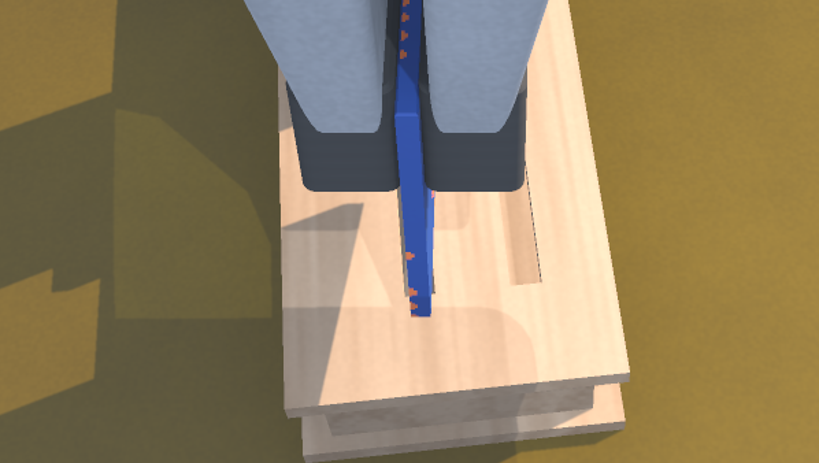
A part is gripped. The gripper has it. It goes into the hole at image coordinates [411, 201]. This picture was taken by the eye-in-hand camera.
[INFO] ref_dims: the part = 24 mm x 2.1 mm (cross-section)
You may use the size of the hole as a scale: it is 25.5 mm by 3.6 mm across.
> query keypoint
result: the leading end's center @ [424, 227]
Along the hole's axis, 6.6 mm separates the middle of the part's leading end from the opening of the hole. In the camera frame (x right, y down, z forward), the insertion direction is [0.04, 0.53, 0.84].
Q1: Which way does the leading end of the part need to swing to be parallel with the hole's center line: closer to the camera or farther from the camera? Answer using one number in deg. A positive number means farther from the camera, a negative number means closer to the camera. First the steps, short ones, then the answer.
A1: Leading end at [424, 227]
30 mm back along its center line: [412, 33]
If it were straight, that would be at [397, 57]
The difference has a component of 22.1 px farther from the camera
At about 8.33 px/mm, that's 22.1 / 8.33 = 2.7 mm
Its tail end leans asin(2.7 / 30) = 5° that way, so its leading end points closer to the camera
Answer: 5

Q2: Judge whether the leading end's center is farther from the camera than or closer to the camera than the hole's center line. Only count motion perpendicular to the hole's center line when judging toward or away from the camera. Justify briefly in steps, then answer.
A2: Leading end at [424, 227], hole at [411, 201]
Gap along the axis ≈ 6.6 mm
Pushed straight in, it lands at [429, 257]
Its miss has a component of 58.6 px closer to the camera
Scale that way ≈ 7.29 px/mm
Offset = 58.6 / 7.29 = 8.0 mm
Answer: Closer

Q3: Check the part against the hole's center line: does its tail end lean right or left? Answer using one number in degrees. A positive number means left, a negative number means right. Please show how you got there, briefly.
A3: Leading end at [424, 227]
30 mm back along its center line: [412, 33]
If it were straight, that would be at [397, 57]
The difference has a component of 18.0 px right
At about 10.74 px/mm, that's 18.0 / 10.74 = 1.7 mm
Its tail end leans asin(1.7 / 30) = 3° that way, so its leading end points left
Answer: -3

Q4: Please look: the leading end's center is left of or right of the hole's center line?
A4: Right

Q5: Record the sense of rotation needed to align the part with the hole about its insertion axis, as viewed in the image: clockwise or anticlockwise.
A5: anticlockwise

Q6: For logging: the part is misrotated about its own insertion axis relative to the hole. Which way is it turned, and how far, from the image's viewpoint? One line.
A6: clockwise 5 degrees
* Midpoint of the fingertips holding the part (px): [416, 113]
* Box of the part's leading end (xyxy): [411, 145, 436, 318]
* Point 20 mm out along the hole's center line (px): [395, 98]
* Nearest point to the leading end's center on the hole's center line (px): [406, 169]
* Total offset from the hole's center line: 8.1 mm
